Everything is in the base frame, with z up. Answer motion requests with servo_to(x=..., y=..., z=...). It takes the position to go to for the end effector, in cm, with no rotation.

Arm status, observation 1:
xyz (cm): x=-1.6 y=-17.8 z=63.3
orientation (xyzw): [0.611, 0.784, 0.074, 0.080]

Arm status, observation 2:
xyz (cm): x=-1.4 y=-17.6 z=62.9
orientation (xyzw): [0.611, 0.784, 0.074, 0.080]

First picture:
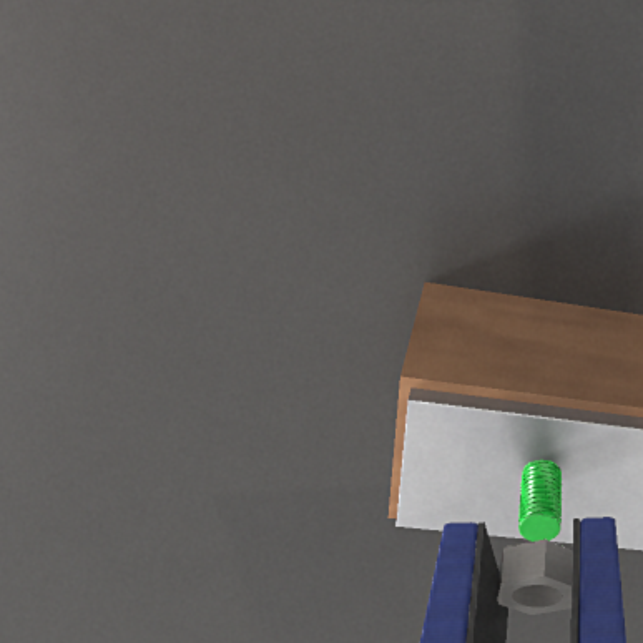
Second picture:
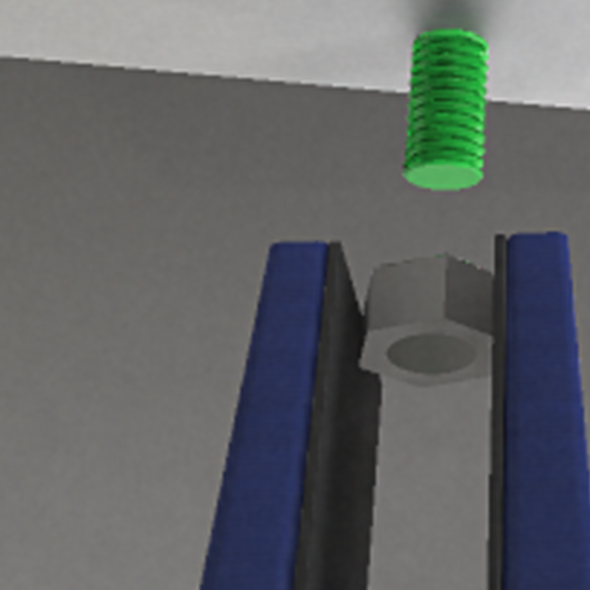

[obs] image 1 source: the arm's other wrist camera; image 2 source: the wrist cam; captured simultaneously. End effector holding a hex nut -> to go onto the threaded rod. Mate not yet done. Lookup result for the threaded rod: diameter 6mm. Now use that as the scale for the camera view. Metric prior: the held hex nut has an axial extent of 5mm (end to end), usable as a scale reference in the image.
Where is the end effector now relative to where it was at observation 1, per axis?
x=0.2 y=0.2 z=-0.4
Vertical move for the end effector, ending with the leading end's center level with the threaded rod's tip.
servo_to(x=-1.4, y=-17.6, z=62.2)
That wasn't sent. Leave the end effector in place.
servo_to(x=-1.4, y=-17.6, z=62.9)
